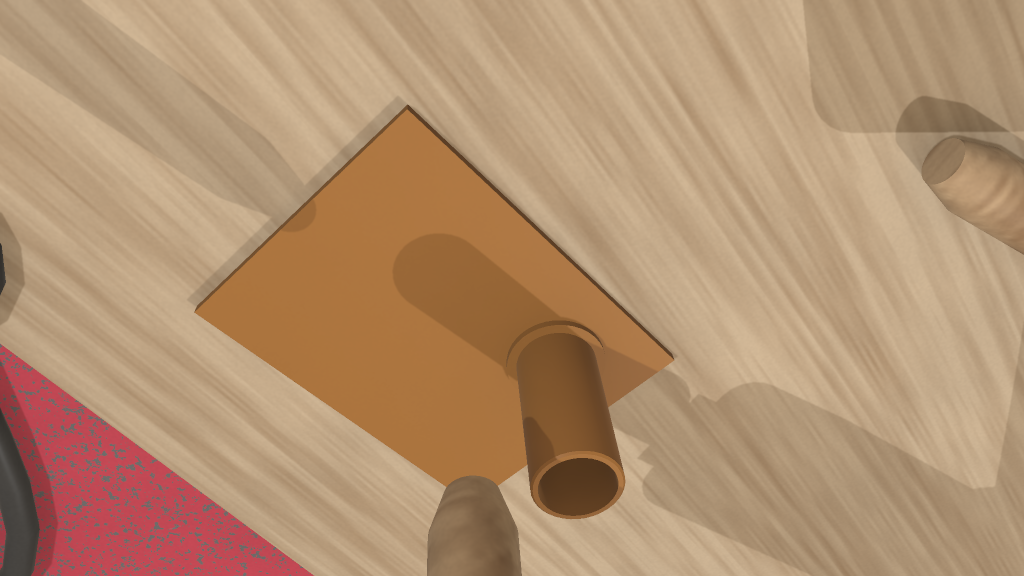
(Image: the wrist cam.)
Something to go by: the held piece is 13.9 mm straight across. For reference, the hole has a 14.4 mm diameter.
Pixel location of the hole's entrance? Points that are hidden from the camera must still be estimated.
[578, 487]

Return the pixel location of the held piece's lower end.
[472, 496]

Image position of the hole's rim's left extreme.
[537, 492]

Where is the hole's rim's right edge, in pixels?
[618, 483]

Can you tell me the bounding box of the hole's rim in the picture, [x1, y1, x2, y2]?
[537, 458, 618, 515]

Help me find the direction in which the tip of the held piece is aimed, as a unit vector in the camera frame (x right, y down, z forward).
[-0.06, -0.54, 0.84]

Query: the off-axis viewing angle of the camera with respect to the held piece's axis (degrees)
47

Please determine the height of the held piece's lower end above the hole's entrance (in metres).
0.0087

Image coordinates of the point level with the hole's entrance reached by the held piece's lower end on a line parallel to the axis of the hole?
[470, 457]

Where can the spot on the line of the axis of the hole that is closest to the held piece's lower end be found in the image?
[584, 525]

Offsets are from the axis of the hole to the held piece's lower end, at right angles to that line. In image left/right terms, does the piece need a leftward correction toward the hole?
No

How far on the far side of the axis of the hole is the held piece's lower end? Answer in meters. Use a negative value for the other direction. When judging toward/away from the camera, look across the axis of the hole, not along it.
-0.0100
